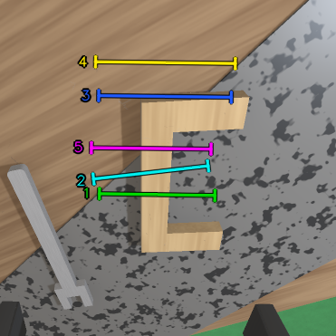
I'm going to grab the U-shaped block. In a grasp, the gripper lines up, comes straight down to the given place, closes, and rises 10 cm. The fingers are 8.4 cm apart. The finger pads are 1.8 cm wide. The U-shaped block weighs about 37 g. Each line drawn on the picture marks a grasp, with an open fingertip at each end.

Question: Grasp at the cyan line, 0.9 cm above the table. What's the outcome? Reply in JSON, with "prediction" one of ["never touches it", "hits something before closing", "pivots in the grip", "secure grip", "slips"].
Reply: {"prediction": "secure grip"}
